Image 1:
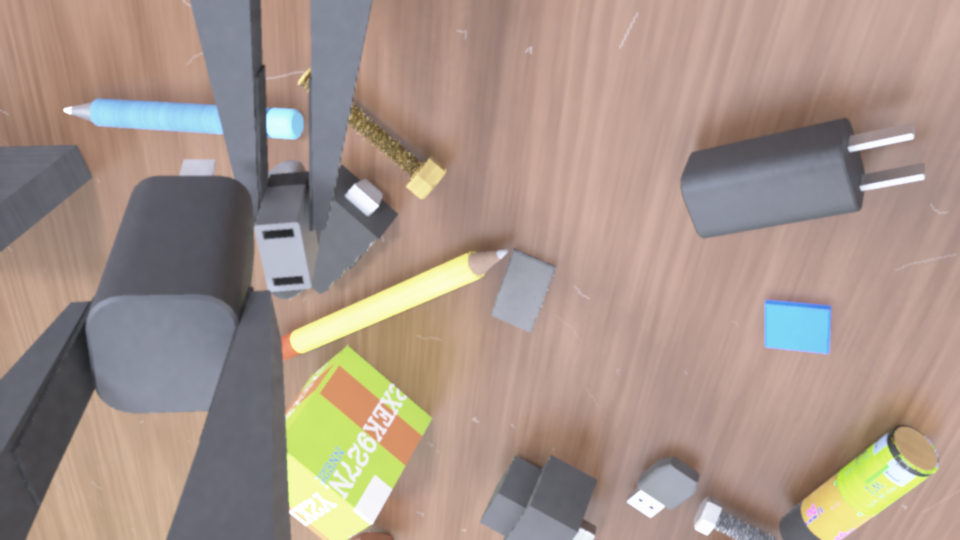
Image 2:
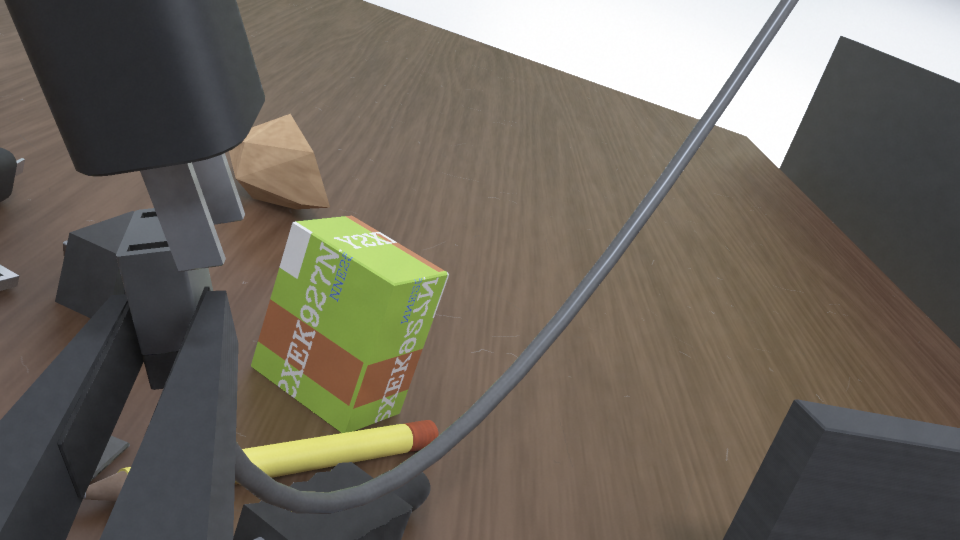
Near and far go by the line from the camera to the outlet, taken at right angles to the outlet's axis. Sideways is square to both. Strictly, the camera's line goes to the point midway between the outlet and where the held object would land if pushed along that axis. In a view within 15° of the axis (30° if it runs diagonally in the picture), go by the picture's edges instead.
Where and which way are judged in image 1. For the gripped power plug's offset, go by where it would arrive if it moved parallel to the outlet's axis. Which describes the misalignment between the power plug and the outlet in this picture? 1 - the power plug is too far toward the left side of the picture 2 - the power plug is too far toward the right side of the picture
1
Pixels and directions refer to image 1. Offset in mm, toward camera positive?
14.6 mm
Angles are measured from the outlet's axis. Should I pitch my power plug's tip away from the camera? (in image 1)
No.
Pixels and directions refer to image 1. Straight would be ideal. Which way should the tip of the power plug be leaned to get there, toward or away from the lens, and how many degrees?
Toward the lens, 5°
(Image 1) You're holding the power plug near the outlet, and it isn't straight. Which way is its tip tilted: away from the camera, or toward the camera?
away
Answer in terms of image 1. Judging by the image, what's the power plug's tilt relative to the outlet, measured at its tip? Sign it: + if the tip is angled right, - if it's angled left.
-5°
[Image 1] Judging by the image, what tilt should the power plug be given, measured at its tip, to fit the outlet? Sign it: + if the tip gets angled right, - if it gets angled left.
5°
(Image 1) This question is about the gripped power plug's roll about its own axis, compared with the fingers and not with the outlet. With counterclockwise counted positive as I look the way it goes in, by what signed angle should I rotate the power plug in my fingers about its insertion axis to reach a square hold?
8°
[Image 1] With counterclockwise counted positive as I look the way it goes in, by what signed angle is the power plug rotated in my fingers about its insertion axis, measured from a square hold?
-8°
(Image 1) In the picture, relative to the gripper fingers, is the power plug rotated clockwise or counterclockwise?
It's rotated clockwise.
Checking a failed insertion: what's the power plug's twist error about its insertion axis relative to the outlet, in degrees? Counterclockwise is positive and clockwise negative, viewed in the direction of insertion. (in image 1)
-8°
